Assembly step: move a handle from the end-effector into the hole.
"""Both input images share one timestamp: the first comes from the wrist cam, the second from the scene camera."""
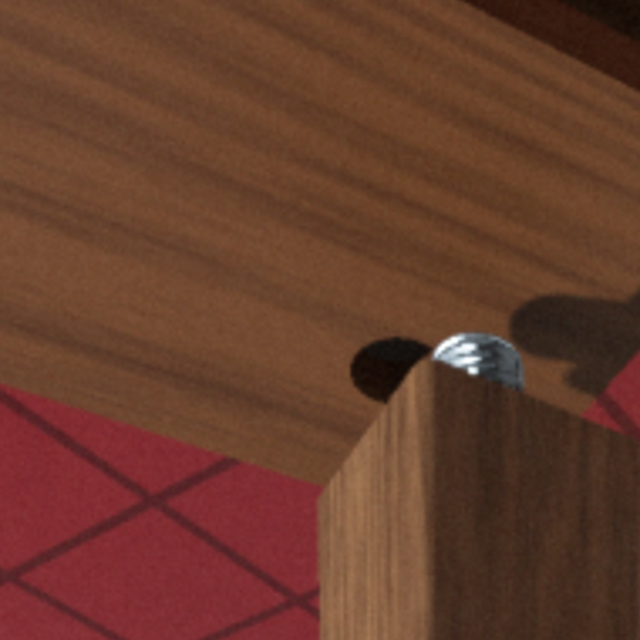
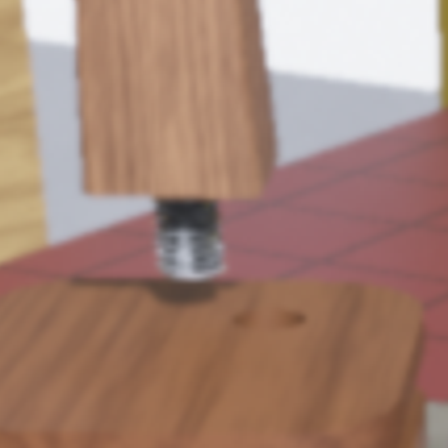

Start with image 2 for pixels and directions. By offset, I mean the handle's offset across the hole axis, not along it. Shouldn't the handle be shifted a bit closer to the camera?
Yes
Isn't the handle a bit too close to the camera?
No
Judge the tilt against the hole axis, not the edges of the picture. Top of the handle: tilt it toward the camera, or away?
Away
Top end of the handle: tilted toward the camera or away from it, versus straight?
Toward
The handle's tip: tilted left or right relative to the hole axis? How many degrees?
right, 1°
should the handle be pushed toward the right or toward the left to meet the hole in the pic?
toward the right
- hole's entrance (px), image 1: (398, 372)
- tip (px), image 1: (476, 363)
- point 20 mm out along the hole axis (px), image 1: (399, 521)
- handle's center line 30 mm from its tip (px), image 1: (476, 604)
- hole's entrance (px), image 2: (269, 319)
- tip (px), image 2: (191, 270)
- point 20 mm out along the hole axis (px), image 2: (261, 187)
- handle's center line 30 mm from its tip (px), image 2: (174, 70)
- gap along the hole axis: 0.6 cm
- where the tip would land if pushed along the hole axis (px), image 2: (194, 311)
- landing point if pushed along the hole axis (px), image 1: (475, 316)
